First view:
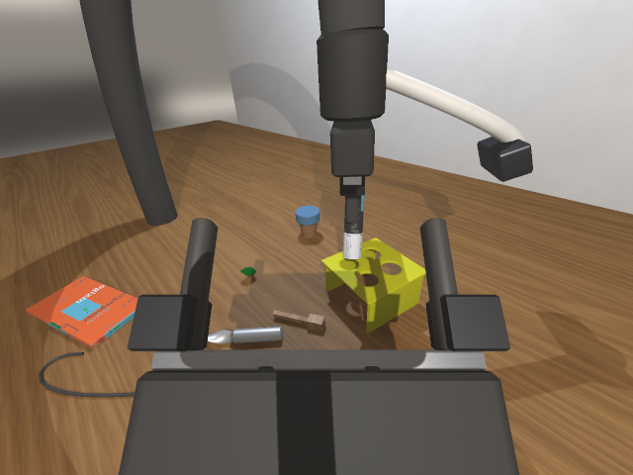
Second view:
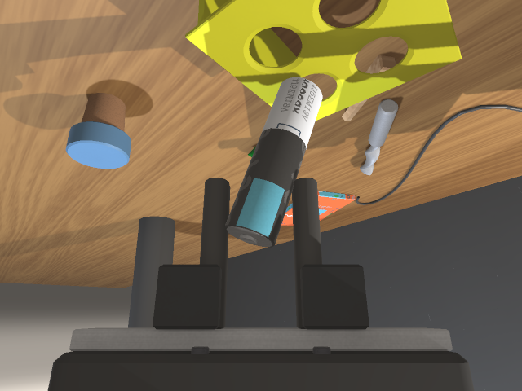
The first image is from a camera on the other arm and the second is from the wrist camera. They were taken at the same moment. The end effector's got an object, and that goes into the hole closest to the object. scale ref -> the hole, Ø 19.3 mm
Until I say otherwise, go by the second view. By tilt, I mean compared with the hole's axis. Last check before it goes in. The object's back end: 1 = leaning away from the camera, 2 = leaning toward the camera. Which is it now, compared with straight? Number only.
2

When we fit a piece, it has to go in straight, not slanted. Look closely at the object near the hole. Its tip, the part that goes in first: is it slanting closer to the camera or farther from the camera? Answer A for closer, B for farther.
B

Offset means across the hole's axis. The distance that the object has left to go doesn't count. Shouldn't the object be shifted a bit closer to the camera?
No

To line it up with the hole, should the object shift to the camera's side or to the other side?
the other side

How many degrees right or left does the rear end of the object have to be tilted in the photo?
20° right.

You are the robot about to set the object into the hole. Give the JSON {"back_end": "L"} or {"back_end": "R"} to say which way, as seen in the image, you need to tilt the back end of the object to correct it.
{"back_end": "R"}
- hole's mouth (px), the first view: (349, 263)
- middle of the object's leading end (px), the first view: (352, 256)
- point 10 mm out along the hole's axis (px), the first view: (349, 255)
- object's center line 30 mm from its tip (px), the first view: (353, 227)
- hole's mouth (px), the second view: (314, 91)
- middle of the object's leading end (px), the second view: (300, 93)
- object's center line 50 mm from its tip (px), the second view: (262, 198)
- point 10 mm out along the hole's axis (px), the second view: (316, 110)
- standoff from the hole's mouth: 3.1 mm
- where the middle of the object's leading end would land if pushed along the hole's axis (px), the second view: (300, 87)
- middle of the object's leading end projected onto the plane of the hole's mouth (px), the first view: (352, 259)

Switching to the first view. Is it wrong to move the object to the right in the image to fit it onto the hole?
Yes

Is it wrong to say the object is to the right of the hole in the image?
No
